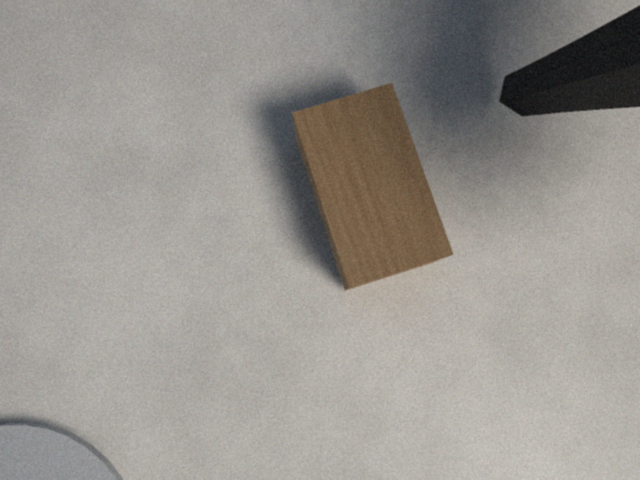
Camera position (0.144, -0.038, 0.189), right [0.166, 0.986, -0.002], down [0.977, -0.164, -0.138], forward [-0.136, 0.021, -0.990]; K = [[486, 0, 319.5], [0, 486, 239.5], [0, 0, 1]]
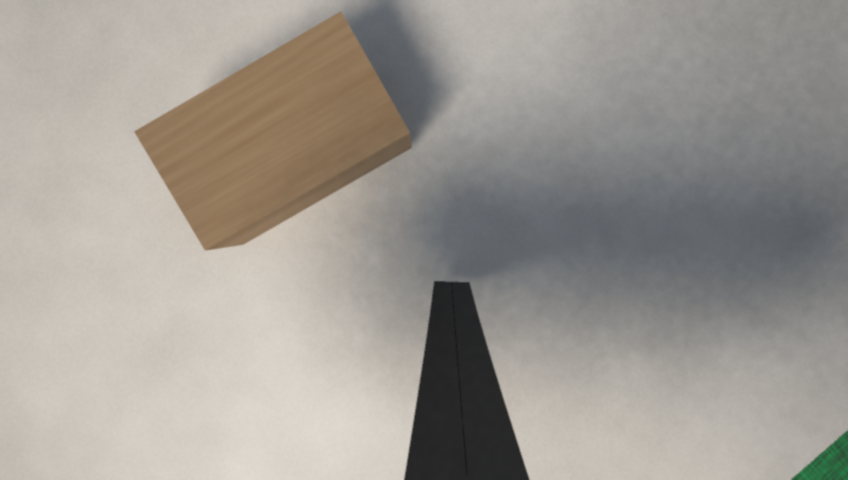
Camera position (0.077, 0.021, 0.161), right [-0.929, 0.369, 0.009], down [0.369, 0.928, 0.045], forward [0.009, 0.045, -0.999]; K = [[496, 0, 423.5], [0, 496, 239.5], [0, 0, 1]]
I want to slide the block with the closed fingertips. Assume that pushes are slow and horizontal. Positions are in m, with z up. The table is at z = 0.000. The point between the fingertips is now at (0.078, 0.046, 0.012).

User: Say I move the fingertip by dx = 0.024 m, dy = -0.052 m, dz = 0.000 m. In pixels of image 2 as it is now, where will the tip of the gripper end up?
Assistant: (310, 164)

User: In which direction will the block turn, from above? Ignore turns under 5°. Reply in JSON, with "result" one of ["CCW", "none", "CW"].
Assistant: {"result": "none"}

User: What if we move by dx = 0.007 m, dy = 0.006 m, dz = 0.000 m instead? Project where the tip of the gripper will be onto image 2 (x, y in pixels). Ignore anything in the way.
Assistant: (436, 323)

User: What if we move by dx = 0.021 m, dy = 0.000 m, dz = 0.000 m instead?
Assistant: (385, 321)
